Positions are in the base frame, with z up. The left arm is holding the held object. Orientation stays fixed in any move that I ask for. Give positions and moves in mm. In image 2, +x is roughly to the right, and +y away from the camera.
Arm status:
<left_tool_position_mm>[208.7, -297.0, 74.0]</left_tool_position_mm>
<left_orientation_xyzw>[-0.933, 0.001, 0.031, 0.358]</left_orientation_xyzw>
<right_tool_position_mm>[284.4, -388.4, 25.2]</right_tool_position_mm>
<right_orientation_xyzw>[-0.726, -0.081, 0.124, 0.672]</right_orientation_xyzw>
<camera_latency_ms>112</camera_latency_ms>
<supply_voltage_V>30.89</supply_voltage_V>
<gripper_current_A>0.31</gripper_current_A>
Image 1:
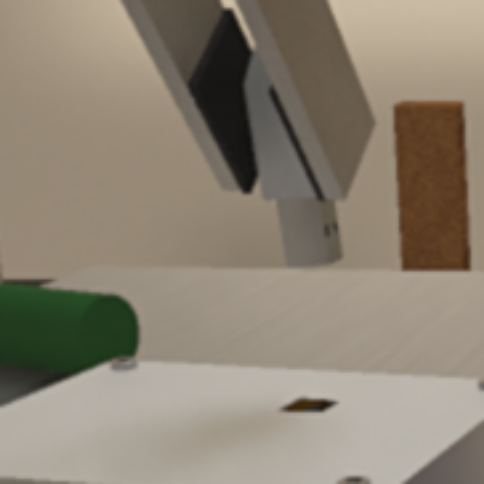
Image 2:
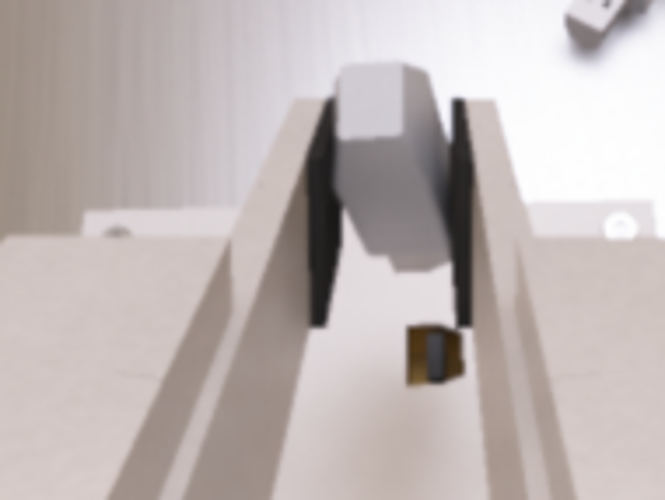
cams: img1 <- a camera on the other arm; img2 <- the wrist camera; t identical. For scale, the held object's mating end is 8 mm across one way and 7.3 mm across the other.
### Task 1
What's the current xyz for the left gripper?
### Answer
[208.7, -297.0, 74.0]

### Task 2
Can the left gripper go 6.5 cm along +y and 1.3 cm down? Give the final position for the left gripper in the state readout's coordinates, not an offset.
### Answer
[208.7, -232.0, 61.0]

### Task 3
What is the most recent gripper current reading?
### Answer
0.31 A

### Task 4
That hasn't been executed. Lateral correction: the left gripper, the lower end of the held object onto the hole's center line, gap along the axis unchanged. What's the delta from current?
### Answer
[0.2, -6.6, 0.0]
